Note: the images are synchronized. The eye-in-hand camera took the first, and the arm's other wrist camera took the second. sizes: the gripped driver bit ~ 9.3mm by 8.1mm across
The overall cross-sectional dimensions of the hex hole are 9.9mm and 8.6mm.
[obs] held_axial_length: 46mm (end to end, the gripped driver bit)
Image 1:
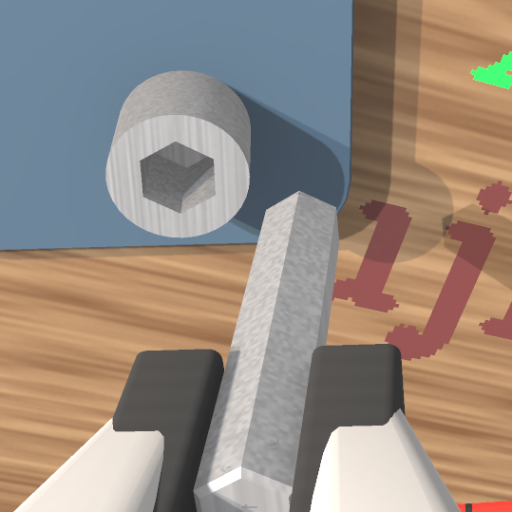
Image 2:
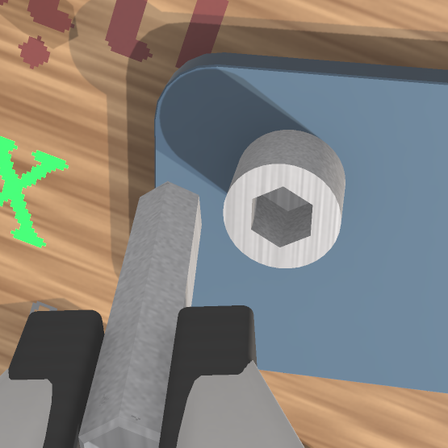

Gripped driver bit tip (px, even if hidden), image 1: (303, 223)
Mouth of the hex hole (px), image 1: (178, 178)
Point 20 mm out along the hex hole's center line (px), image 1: (164, 276)
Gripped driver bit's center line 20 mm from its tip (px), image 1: (283, 325)
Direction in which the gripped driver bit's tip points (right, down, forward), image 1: [0.04, -0.44, 0.90]
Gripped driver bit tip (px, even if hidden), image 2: (171, 208)
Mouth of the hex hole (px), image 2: (281, 217)
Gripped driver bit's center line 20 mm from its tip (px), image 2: (154, 295)
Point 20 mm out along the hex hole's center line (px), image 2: (263, 294)
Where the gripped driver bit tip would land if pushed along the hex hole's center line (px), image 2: (180, 188)
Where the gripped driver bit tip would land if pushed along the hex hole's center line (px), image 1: (301, 196)
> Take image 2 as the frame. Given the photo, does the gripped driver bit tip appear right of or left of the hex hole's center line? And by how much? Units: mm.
Left, 14.9 mm
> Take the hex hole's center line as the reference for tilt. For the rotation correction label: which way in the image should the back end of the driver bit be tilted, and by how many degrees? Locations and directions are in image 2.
Left, 7.5°
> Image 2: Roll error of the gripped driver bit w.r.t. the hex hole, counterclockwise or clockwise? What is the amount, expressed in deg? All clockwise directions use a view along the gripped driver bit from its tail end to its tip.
Counterclockwise, 5.0 deg
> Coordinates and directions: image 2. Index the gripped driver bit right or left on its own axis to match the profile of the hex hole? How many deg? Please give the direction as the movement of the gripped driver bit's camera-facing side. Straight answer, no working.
Right, 5.0 deg
